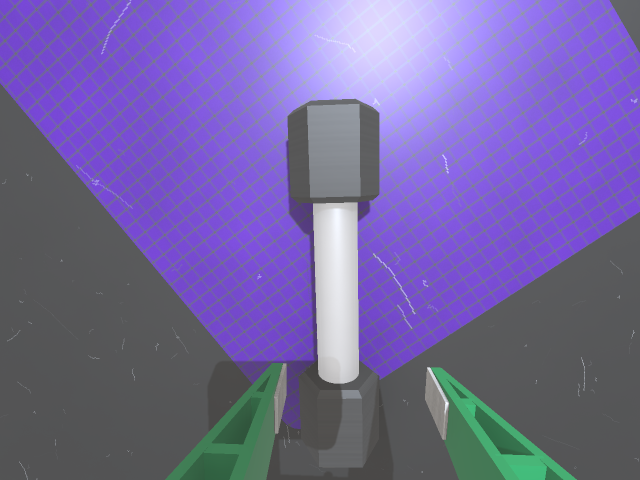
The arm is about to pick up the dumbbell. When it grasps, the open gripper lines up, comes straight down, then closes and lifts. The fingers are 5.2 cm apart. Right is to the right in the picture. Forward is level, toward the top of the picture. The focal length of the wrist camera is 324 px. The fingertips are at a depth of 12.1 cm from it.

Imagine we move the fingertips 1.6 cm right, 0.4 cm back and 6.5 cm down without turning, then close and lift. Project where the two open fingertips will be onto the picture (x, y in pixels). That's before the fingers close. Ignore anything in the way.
(329, 319) and (420, 322)

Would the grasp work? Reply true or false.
false

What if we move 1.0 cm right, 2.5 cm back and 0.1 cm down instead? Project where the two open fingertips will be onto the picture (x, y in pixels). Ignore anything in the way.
(314, 436) and (448, 441)

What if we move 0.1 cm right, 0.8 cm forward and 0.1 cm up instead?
(288, 360) and (430, 364)
